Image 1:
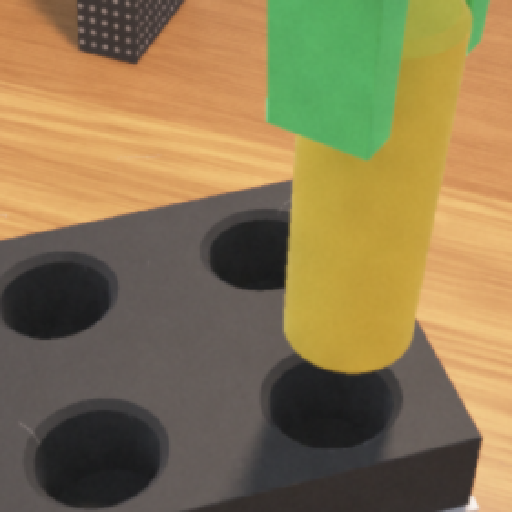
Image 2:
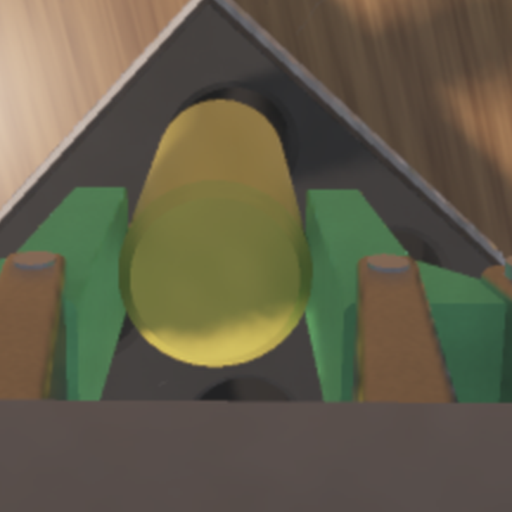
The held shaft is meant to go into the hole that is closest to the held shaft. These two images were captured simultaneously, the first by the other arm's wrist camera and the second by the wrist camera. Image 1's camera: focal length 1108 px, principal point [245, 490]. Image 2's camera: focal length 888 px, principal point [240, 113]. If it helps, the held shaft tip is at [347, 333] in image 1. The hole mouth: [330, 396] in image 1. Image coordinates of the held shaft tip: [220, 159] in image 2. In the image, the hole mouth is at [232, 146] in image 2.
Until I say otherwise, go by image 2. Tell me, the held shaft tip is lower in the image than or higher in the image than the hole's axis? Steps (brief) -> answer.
Tip at [220, 159], hole at [232, 146]
Gap along the axis ≈ 18.3 mm
Pushed straight in, it lands at [219, 139]
Its miss has a component of 7.4 px up in the image
Scale that way ≈ 3.93 px/mm
Offset = 7.4 / 3.93 = 1.9 mm
Final answer: Higher
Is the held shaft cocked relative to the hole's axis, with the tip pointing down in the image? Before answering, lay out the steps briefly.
Tip at [220, 159]
50 mm back along its center line: [217, 225]
If it were straight, that would be at [226, 239]
The difference has a component of 14.0 px up in the image
At about 5.54 px/mm, that's 14.0 / 5.54 = 2.5 mm
Its back end leans asin(2.5 / 50) = 3° that way, so its tip points down in the image
Final answer: Yes
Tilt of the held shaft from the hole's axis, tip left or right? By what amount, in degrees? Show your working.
Tip at [220, 159]
50 mm back along its center line: [217, 225]
If it were straight, that would be at [226, 239]
The difference has a component of 9.1 px left
At about 5.86 px/mm, that's 9.1 / 5.86 = 1.6 mm
Its back end leans asin(1.6 / 50) = 2° that way, so its tip points right
Final answer: Right, 2 degrees
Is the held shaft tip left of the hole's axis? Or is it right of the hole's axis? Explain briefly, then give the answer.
Tip at [220, 159], hole at [232, 146]
Gap along the axis ≈ 18.3 mm
Pushed straight in, it lands at [219, 139]
Its miss has a component of 13.4 px left
Scale that way ≈ 4.06 px/mm
Offset = 13.4 / 4.06 = 3.3 mm
Final answer: Left
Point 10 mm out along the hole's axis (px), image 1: [331, 366]
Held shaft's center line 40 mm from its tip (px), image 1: [366, 181]
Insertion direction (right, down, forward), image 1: [0.04, 0.61, 0.79]
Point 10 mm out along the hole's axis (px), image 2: [234, 157]
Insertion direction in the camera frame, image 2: [-0.04, -0.22, 0.97]
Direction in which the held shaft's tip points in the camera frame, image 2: [-0.01, -0.17, 0.98]
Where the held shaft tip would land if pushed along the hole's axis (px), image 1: [344, 390]
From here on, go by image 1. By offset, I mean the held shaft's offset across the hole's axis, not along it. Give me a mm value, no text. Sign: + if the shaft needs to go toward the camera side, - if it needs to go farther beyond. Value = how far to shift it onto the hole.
2.1
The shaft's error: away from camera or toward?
Away from the camera.
